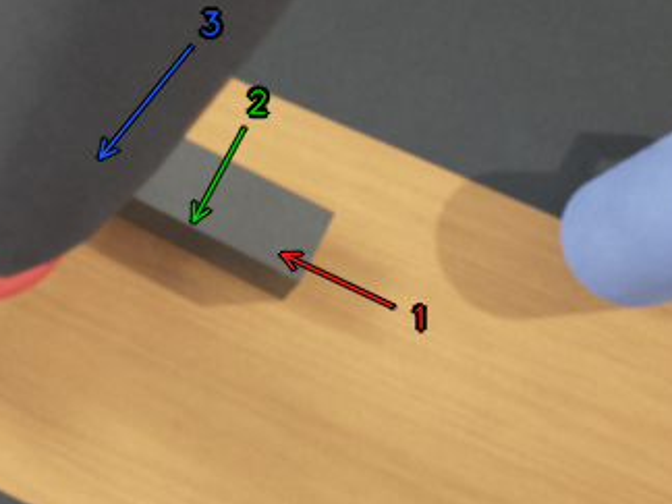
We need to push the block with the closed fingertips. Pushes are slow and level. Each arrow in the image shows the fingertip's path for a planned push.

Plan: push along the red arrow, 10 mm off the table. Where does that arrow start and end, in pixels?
From (393, 306) to (282, 254)

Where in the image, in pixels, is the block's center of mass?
(208, 209)

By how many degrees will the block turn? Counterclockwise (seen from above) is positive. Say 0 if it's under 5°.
0
